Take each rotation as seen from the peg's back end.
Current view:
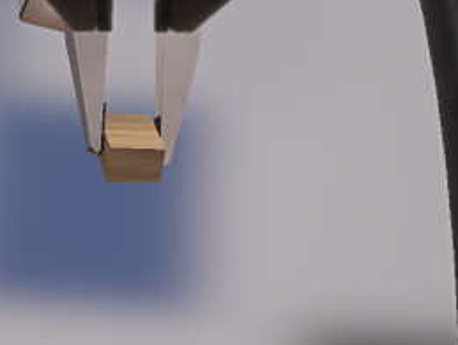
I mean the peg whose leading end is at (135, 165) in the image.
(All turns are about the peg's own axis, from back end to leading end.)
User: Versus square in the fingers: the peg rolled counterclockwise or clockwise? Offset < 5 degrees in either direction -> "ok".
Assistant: Clockwise
